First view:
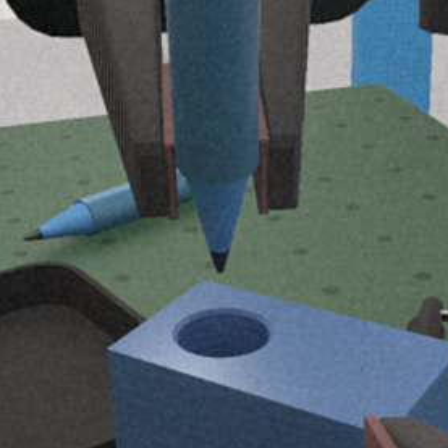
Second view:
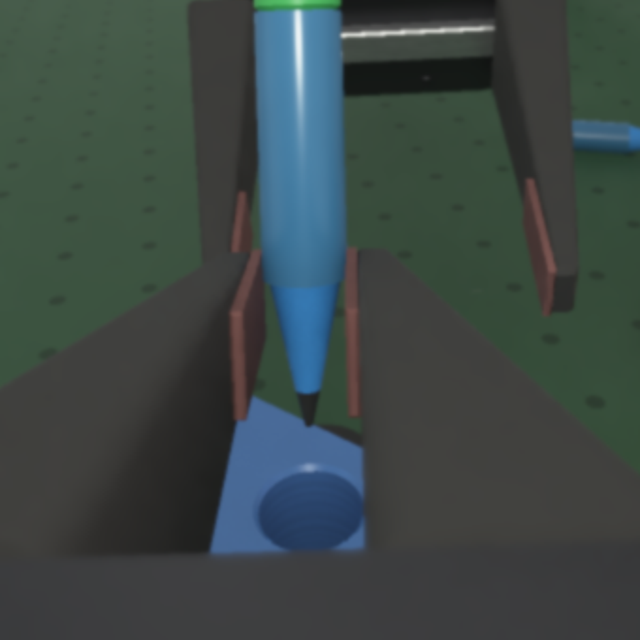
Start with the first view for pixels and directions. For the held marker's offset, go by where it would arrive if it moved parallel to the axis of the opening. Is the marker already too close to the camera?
Yes
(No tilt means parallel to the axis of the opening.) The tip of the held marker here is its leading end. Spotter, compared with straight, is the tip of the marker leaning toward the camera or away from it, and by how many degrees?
Away from the camera, 16°
